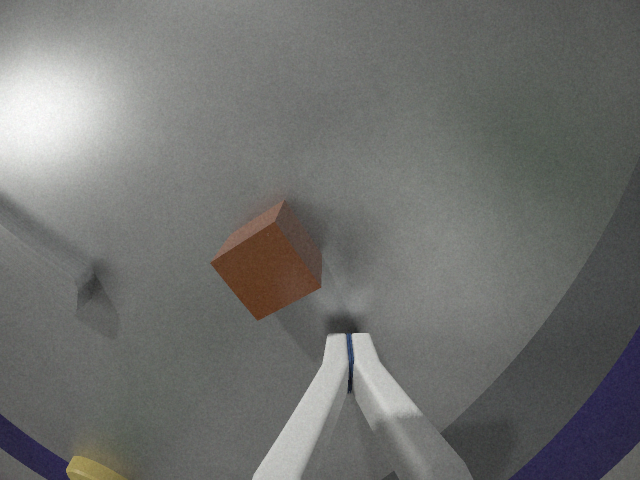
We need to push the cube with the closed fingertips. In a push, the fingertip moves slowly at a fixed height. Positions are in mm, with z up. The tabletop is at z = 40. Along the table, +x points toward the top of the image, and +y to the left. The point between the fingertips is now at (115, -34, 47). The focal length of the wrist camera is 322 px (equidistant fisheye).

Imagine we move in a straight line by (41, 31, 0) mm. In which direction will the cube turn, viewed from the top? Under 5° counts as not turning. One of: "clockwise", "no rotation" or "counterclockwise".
clockwise
